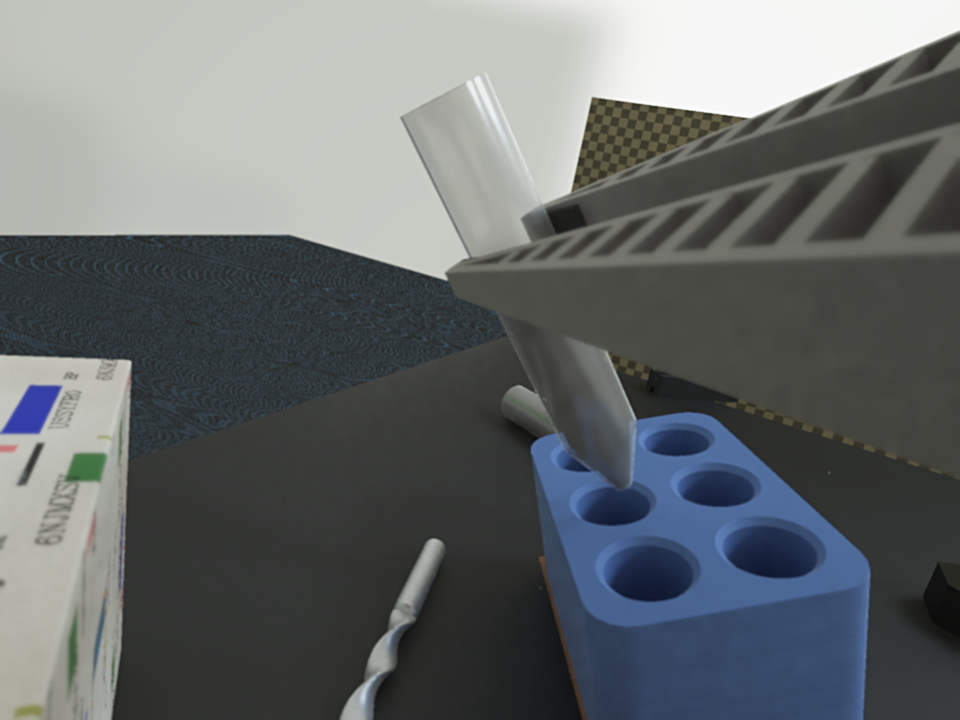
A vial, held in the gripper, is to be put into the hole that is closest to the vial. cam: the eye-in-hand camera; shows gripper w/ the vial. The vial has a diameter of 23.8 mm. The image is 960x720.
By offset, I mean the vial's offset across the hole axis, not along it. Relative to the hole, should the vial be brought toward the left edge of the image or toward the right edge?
It should be brought toward the left edge.
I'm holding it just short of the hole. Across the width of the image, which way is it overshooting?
To the right.
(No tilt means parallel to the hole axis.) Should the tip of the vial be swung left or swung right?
It should be swung left.
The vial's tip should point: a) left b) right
a
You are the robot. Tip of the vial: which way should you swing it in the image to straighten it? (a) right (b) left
b
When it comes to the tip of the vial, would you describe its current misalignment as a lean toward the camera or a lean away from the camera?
Away
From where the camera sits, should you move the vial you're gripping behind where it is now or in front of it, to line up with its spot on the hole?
Behind
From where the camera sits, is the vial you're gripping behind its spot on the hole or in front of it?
In front
